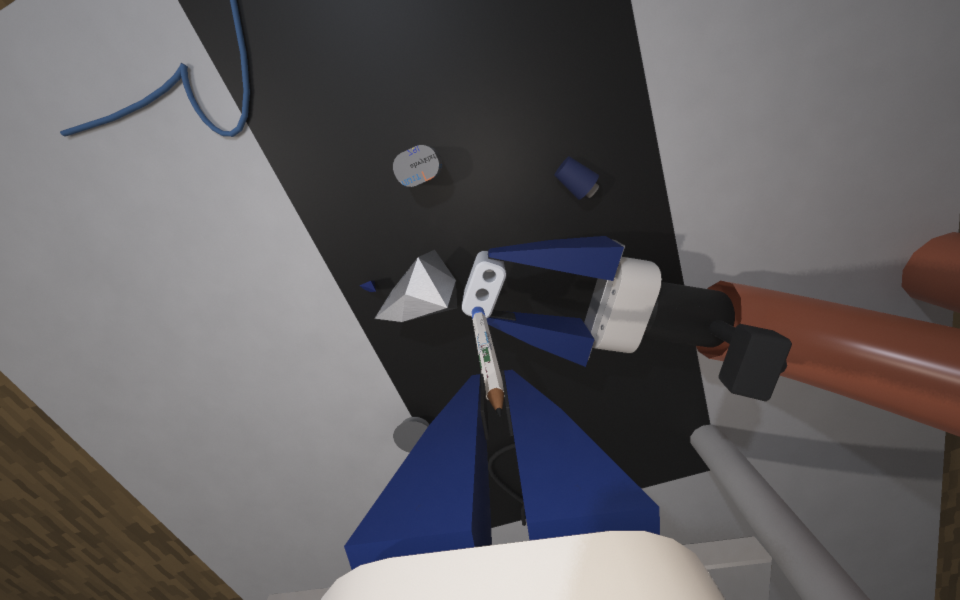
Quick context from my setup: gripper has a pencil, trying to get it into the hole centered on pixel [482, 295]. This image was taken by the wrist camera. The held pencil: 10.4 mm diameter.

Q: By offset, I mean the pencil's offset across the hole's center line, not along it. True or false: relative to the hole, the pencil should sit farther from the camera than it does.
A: False
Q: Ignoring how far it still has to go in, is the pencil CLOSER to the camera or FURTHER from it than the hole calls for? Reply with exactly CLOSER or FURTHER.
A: FURTHER
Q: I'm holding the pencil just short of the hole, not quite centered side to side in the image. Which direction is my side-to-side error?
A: Leftward.
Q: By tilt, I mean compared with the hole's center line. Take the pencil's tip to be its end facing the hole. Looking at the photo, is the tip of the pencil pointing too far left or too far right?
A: It's pointing too far left.
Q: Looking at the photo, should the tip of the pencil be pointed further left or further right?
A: It should be pointed further right.
